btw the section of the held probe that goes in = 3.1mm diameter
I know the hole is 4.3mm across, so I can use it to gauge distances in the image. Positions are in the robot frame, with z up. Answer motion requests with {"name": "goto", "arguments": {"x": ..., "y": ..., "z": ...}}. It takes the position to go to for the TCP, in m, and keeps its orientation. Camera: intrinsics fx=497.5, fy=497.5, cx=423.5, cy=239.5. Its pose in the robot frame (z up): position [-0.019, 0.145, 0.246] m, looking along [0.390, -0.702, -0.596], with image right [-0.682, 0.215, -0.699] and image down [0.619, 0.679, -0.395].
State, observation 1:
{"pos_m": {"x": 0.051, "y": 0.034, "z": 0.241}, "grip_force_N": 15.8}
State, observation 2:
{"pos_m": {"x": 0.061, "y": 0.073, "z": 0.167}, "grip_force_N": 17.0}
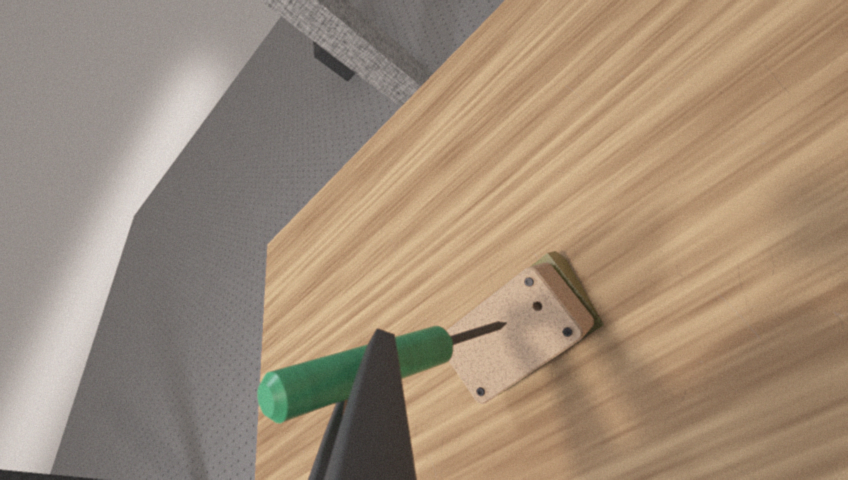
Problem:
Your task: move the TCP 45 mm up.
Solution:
{"name": "goto", "arguments": {"x": 0.061, "y": 0.073, "z": 0.212}}
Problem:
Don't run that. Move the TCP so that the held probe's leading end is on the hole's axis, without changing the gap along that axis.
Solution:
{"name": "goto", "arguments": {"x": 0.063, "y": 0.073, "z": 0.167}}
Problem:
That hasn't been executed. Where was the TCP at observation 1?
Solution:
{"x": 0.051, "y": 0.034, "z": 0.241}
